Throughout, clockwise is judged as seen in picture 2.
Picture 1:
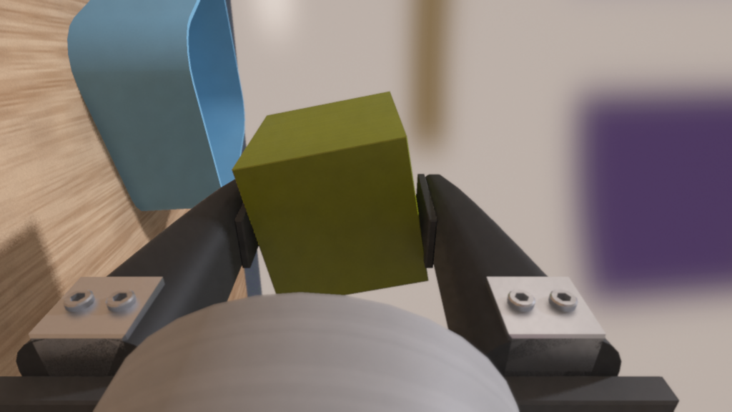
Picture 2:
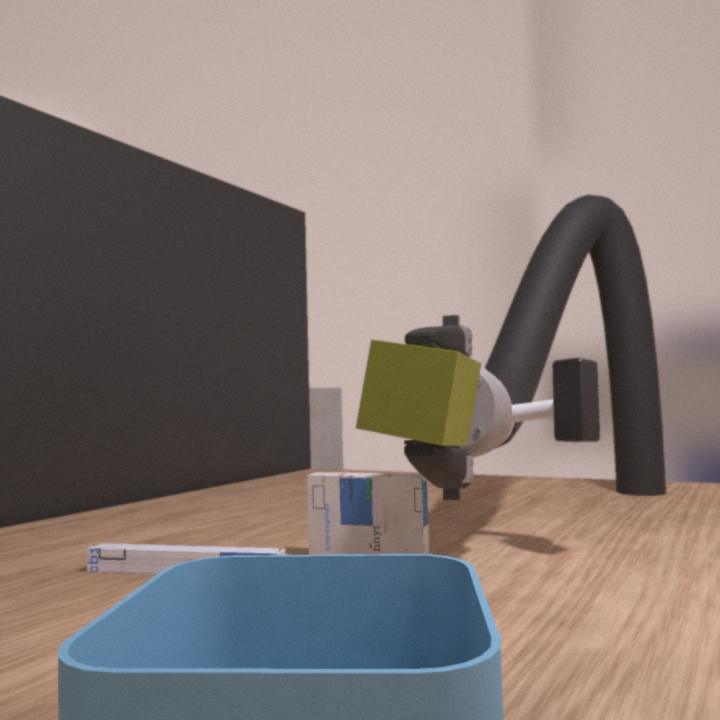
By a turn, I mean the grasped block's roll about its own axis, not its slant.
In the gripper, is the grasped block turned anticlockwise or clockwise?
clockwise
